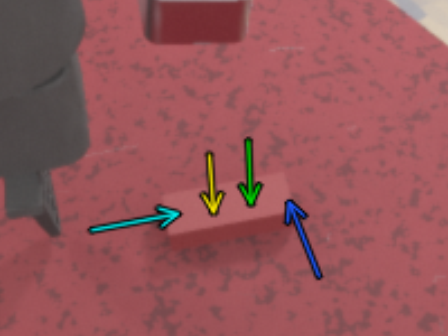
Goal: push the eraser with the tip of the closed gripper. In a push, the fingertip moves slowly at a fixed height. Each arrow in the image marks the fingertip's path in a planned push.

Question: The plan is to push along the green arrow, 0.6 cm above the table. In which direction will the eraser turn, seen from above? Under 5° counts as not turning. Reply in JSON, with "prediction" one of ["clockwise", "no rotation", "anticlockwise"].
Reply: {"prediction": "clockwise"}
